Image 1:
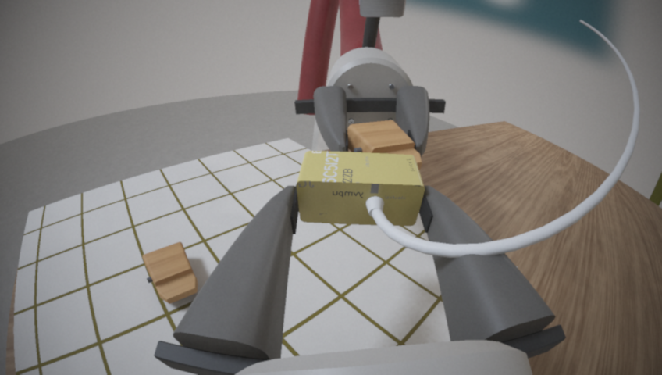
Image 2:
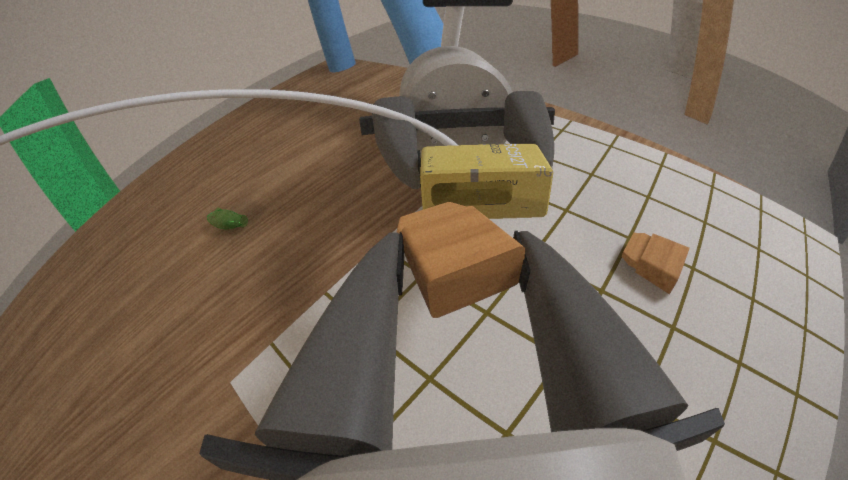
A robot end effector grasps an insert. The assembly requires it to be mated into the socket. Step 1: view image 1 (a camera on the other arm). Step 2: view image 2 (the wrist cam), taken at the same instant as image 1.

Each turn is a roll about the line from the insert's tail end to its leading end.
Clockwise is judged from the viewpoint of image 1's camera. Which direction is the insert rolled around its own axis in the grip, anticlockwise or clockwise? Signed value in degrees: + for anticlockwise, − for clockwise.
-5

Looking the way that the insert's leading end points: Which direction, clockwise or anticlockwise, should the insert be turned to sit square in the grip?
Clockwise

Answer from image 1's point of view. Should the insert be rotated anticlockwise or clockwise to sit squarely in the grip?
Anticlockwise

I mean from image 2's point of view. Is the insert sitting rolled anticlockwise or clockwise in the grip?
Anticlockwise
